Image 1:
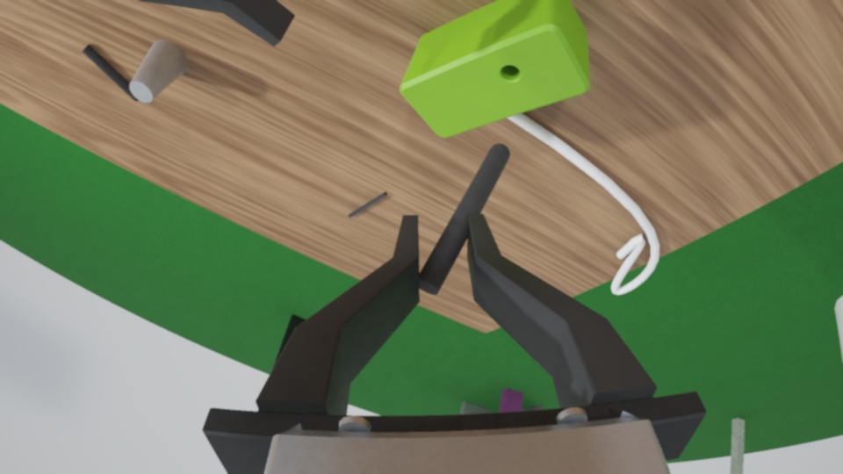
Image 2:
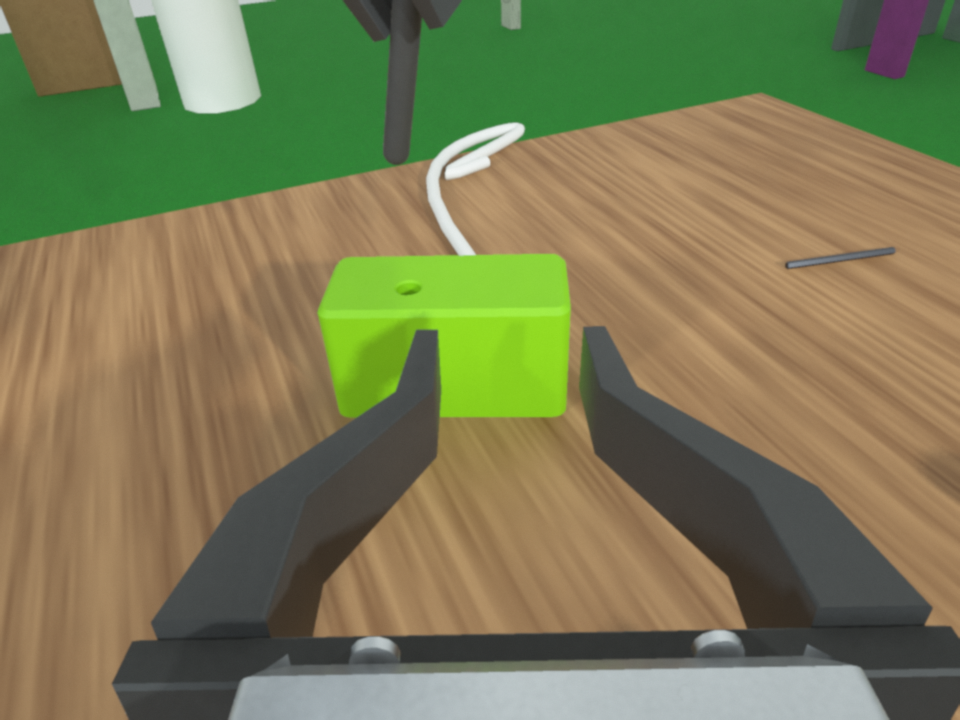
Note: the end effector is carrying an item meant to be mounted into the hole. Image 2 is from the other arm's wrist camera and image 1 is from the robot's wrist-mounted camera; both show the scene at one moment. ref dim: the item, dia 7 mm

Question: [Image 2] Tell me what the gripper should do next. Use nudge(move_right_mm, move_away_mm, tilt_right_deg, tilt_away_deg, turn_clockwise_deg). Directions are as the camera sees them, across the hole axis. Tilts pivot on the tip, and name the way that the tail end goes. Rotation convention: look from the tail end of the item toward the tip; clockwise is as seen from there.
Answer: nudge(-0.5, -2.8, -10, 10, 0)
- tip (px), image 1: (503, 147)
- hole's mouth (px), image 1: (510, 73)
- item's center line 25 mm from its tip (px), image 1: (473, 201)
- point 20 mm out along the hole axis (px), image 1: (504, 107)
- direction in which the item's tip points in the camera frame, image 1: [0.45, -0.76, 0.46]
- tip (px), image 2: (395, 163)
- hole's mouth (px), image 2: (408, 287)
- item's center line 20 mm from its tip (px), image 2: (400, 90)
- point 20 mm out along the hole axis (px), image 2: (400, 226)
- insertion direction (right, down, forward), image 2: [0.04, 0.79, 0.61]
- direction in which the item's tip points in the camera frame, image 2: [-0.16, 0.69, 0.71]
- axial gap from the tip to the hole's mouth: 37.1 mm
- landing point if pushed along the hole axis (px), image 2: (409, 282)
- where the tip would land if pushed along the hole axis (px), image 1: (513, 79)
